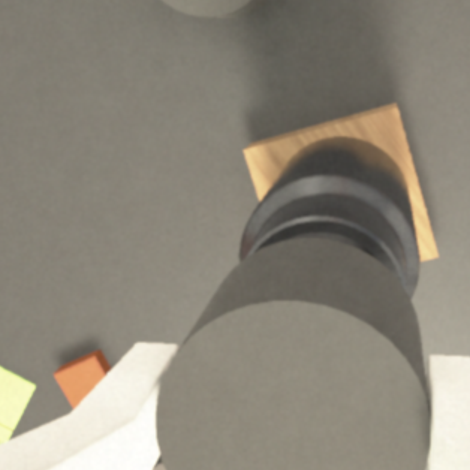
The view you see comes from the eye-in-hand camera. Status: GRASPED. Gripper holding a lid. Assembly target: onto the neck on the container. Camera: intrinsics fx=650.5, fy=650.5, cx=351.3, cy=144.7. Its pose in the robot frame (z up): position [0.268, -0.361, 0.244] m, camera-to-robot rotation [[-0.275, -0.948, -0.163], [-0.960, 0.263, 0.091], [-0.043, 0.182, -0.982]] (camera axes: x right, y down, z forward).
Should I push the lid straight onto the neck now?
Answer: Yes. It's lined up and straight, so push it straight on.

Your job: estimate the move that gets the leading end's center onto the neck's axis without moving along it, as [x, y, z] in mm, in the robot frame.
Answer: [0.5, -0.2, 0.0]
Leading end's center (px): (312, 340)
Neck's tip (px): (321, 299)
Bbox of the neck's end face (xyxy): [239, 221, 402, 374]
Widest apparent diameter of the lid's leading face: 215 px
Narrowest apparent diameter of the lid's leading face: 198 px
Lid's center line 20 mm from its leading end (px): (300, 393)
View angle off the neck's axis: 24 deg
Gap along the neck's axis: 20 mm
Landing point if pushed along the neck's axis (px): (320, 301)
